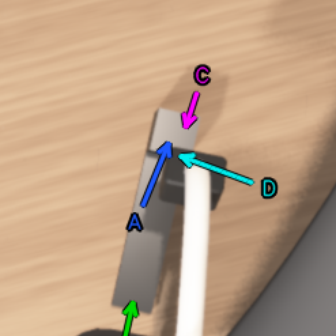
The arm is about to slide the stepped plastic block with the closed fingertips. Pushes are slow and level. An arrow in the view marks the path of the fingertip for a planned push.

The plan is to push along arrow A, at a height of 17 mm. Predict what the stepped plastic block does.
It slides along with almost no turn.
